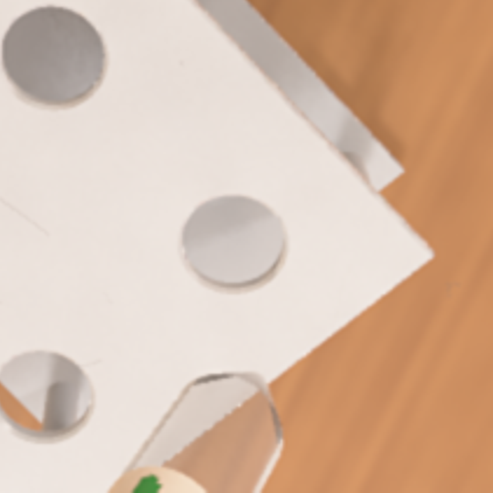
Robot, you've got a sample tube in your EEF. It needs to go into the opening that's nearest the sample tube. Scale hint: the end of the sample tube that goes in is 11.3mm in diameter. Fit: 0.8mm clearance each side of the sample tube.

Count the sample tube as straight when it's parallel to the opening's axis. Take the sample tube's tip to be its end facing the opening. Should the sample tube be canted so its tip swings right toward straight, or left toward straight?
Left
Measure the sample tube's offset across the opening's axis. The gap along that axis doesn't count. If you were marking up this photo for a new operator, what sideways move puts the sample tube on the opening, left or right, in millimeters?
Left, 1.0 mm
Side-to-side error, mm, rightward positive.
1.0 mm
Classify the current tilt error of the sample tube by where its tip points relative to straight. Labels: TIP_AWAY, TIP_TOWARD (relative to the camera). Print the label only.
TIP_AWAY
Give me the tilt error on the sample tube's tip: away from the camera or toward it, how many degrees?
Away from the camera, 7°
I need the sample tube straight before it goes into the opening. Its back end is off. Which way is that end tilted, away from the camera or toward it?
Toward the camera.
